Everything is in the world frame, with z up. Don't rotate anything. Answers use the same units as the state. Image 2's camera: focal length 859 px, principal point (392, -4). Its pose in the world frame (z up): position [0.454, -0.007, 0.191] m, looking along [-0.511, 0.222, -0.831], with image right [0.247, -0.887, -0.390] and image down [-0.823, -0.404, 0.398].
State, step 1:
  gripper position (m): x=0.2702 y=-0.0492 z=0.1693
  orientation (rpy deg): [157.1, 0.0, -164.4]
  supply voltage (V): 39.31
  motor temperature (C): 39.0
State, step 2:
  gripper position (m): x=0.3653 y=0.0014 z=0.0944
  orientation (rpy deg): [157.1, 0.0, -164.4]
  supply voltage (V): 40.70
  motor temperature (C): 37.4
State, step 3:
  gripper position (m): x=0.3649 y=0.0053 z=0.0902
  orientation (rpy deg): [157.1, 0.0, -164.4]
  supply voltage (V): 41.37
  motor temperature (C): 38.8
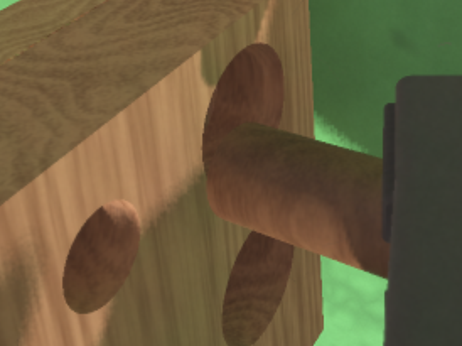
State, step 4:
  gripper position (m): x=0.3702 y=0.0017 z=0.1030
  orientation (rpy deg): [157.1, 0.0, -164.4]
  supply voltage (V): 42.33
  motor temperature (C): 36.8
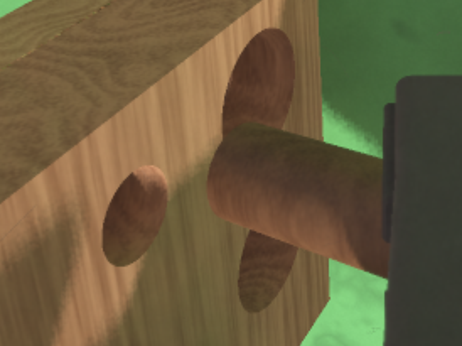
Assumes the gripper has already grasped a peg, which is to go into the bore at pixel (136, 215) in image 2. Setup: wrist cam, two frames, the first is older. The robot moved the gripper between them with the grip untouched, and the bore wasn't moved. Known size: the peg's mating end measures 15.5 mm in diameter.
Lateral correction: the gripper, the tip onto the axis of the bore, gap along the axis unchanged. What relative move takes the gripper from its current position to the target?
x=-0.0074 y=-0.0021 z=0.0079
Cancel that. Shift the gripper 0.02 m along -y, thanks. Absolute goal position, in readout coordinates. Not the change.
x=0.3702 y=-0.0183 z=0.1030
